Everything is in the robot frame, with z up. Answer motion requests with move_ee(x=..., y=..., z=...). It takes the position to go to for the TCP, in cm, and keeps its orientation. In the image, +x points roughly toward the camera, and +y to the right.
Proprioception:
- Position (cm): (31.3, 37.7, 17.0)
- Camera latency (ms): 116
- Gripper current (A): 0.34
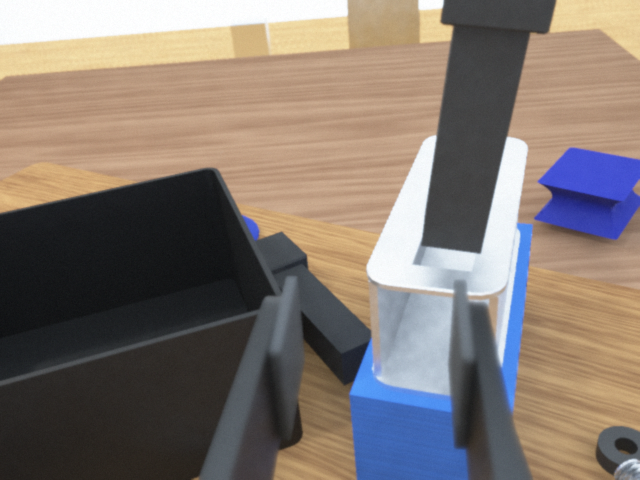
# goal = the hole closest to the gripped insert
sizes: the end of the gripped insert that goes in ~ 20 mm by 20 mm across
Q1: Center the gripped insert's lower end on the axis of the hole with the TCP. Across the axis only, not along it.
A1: move_ee(x=31.3, y=37.5, z=17.0)

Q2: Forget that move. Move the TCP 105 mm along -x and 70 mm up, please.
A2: move_ee(x=20.8, y=37.7, z=24.0)
